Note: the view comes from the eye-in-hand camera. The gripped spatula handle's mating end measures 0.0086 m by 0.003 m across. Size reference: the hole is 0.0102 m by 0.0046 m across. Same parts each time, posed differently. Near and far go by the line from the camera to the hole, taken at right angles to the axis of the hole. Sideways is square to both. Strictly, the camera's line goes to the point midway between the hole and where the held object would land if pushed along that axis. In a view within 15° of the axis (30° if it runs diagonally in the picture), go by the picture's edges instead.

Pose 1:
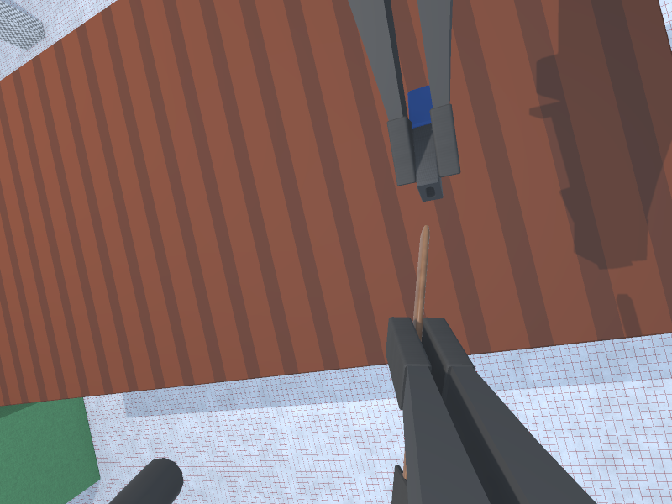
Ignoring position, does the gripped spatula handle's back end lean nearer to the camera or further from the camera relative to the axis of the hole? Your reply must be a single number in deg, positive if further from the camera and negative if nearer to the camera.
2.4
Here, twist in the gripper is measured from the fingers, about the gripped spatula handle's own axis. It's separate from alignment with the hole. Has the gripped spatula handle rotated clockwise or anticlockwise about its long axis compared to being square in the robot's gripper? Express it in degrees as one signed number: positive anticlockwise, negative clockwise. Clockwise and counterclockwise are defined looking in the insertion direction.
0.4
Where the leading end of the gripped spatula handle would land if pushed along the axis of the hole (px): (423, 193)

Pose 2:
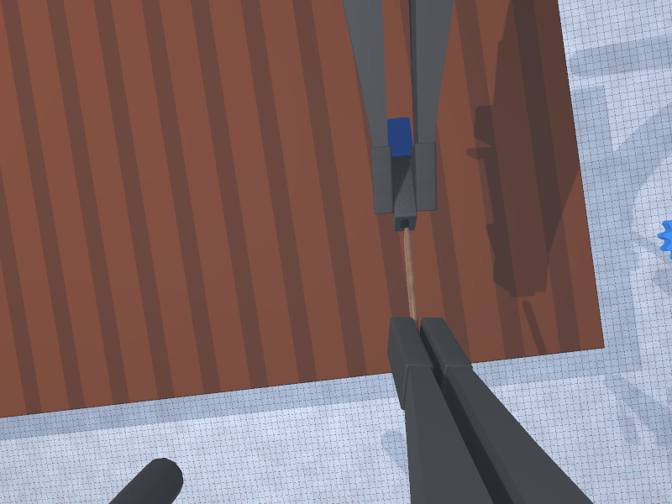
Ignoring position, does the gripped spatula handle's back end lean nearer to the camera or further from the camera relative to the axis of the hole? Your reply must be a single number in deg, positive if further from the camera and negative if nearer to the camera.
0.0
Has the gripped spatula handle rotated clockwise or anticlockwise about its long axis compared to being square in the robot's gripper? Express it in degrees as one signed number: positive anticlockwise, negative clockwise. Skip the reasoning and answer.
9.4
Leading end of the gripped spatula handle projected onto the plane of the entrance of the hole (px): (405, 224)

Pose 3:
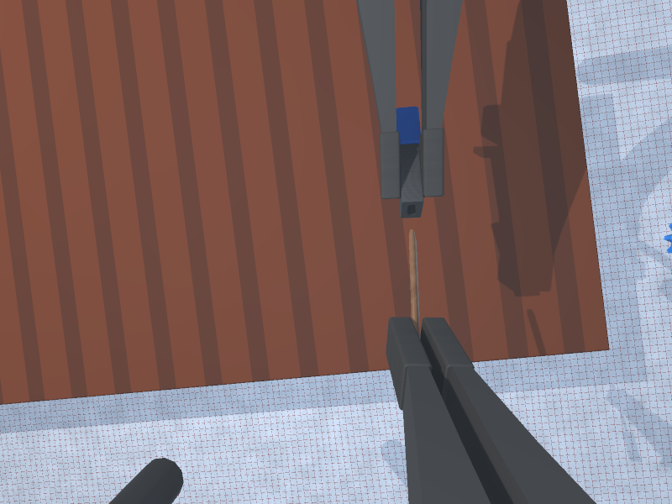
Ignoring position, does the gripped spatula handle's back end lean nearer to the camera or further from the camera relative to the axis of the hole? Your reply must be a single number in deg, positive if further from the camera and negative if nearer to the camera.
-1.4
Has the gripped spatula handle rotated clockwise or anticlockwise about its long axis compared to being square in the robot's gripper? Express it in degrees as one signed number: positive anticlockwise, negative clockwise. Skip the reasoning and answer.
20.8
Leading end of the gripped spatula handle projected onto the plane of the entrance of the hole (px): (411, 213)

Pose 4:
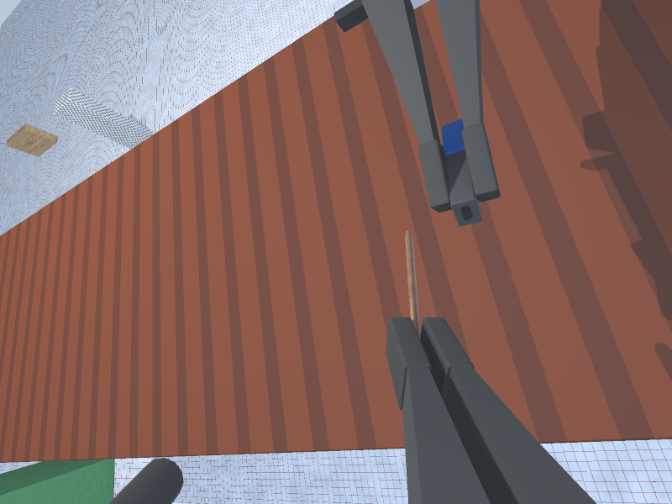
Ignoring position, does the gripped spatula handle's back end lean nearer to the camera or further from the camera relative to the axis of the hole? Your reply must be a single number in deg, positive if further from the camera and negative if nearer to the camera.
10.7
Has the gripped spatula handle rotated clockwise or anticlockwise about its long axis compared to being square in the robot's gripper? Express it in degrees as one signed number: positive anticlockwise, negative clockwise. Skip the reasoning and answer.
23.2
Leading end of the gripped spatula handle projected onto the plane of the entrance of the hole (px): (408, 229)

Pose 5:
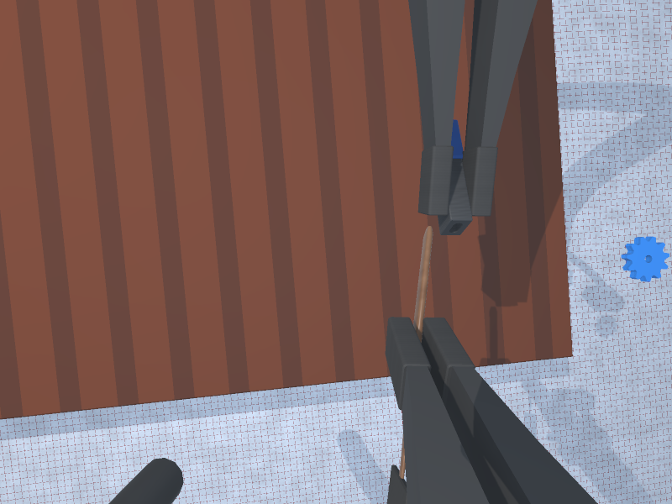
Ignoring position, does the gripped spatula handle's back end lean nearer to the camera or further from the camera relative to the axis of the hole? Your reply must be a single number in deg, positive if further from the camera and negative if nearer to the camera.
1.7
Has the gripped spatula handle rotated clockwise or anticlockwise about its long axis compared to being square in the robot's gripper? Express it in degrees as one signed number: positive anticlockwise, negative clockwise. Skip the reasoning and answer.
0.5
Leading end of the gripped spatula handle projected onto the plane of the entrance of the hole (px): (428, 226)

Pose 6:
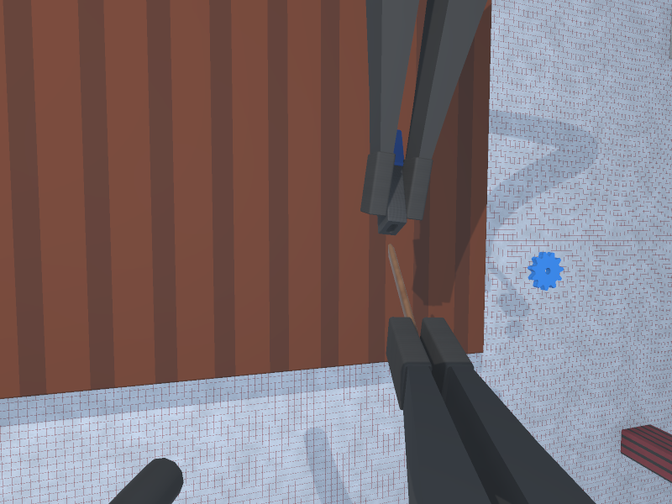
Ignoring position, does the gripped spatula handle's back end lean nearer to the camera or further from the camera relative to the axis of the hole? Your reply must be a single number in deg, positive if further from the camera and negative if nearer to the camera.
-16.5
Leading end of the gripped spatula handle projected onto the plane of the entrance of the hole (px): (388, 232)

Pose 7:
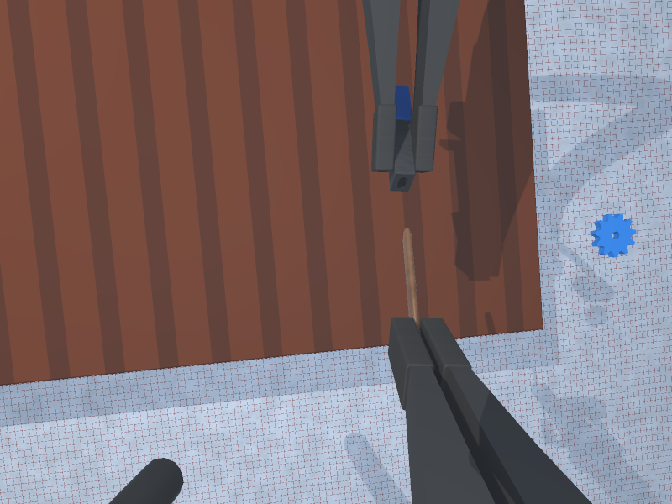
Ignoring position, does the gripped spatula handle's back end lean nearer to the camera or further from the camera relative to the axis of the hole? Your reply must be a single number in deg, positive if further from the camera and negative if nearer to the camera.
0.0
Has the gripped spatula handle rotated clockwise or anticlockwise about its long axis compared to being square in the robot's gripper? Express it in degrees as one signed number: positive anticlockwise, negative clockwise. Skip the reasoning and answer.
0.0
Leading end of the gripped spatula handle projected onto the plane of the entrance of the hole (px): (402, 183)
